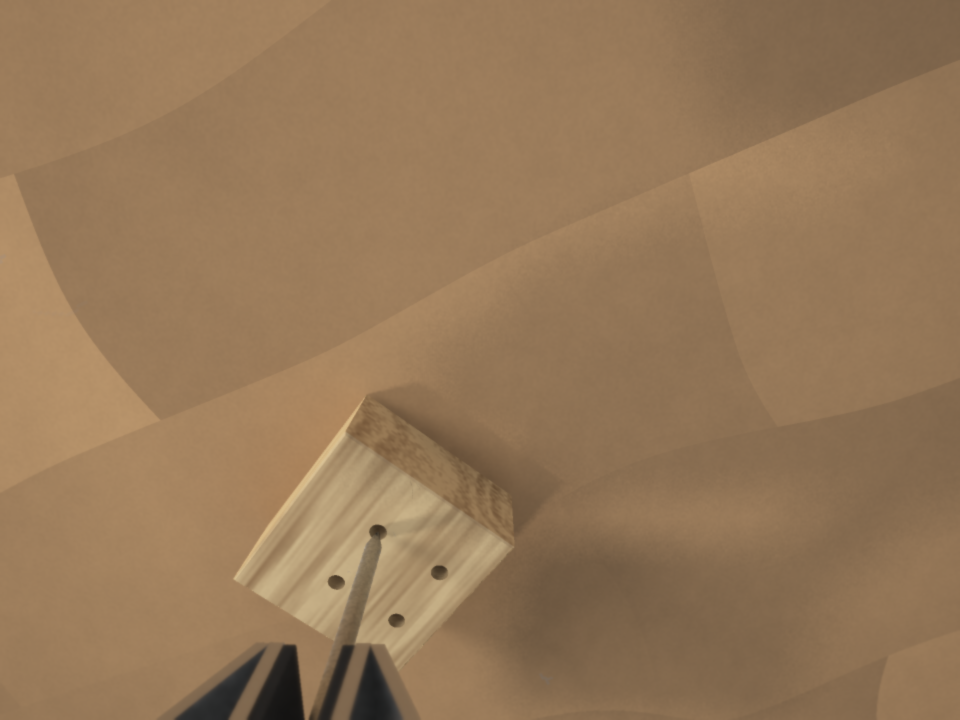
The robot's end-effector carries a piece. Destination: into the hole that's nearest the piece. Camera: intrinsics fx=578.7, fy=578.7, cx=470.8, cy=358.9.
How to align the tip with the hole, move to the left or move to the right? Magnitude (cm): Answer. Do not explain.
0.00 cm
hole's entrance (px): (378, 532)
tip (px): (377, 532)
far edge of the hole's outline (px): (375, 539)
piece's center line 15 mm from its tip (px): (358, 597)
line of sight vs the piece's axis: 35°
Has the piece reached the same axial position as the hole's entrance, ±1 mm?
yes
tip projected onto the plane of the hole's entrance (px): (378, 532)
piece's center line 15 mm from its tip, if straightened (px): (356, 597)
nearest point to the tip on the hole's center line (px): (377, 532)
